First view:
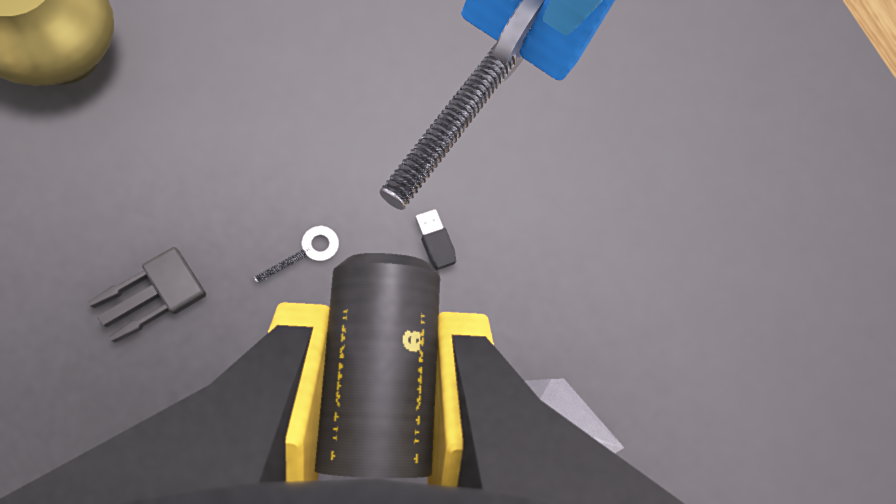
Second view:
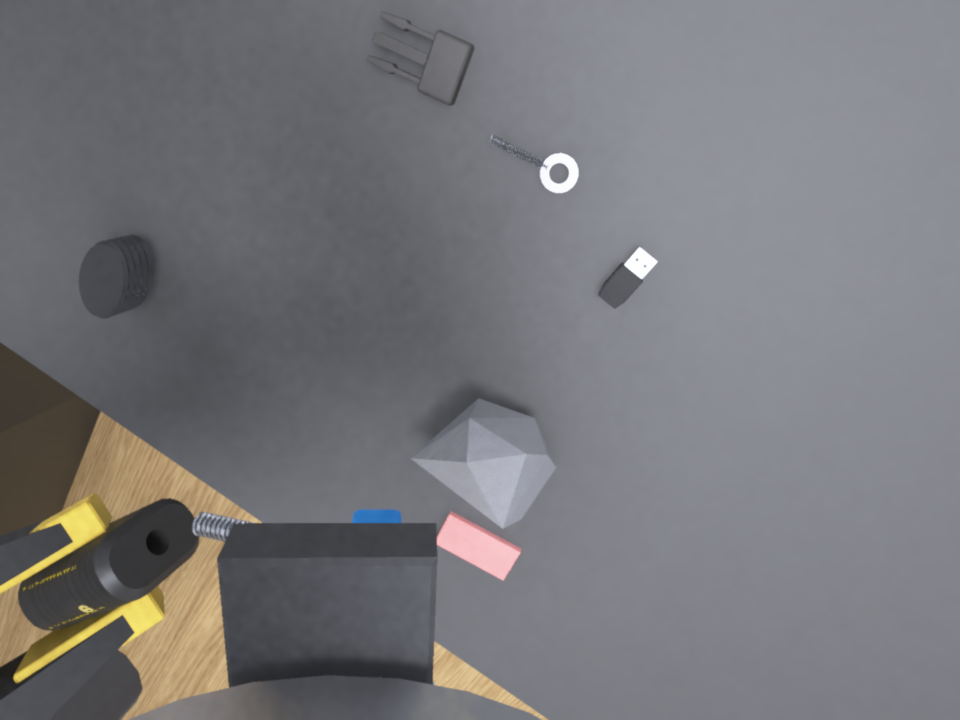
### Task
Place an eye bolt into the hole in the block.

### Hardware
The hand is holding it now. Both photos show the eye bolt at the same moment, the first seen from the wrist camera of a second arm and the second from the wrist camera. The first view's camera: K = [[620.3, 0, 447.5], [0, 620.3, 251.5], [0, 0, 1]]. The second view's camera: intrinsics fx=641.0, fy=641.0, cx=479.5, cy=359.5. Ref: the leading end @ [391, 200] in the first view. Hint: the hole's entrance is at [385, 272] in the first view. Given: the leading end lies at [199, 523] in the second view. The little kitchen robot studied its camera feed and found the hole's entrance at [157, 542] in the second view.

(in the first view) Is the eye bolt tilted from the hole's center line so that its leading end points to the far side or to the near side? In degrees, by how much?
1° to the near side

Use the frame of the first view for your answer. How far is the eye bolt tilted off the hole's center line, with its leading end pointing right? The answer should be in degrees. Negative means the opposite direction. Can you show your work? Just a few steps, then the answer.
Leading end at [391, 200]
30 mm back along its center line: [495, 66]
If it were straight, that would be at [402, 31]
The difference has a component of 94.9 px right
At about 5.95 px/mm, that's 94.9 / 5.95 = 15.9 mm
Its rear end leans asin(15.9 / 30) = 32° that way, so its leading end points left
Answer: -32

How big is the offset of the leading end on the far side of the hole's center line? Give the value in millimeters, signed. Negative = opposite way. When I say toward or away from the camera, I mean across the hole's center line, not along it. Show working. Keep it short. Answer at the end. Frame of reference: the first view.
The first view: leading end at [391, 200], hole at [385, 272]
The second view: leading end at [199, 523], hole at [157, 542]
Let g be the gap along the axis, d the offset away from the first view's camera, and s the offset to the right in the first view
s ≈ 0.1 mm
In the first view it looks 11.2 mm out along the axis: 0.97 g - 0.23 d = 11.2
In the second view it looks 8.1 mm out along the axis: 0.62 g + 0.77 d + 0.18 s = 8.1
Solving: g = 11.8 mm, d = 1.0 mm
Answer: 1.0
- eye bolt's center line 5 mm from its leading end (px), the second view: [221, 528]
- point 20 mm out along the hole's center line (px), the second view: [224, 513]
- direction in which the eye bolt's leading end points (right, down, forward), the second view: [-0.97, -0.13, 0.23]
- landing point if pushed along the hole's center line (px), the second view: [161, 539]
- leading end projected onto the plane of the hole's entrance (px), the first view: [386, 274]

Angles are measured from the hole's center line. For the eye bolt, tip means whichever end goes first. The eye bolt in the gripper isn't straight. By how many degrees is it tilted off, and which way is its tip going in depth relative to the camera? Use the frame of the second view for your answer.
9°, tip toward the camera

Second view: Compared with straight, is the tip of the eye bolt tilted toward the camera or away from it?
The tip is tilted 9° toward the camera.

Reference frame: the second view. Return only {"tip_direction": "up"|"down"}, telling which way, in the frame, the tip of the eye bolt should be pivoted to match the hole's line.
{"tip_direction": "down"}

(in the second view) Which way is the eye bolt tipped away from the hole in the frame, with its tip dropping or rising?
rising
